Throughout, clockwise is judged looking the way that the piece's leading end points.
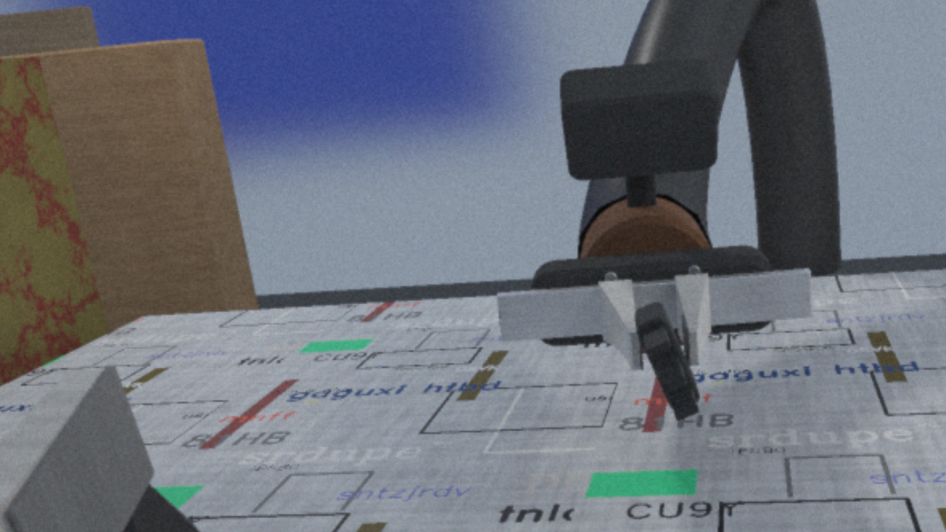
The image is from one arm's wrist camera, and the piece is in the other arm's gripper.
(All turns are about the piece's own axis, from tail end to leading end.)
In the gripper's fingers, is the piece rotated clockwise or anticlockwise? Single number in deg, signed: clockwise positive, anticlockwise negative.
19

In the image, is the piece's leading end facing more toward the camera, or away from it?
Toward

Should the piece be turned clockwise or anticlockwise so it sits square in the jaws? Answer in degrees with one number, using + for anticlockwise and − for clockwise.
19
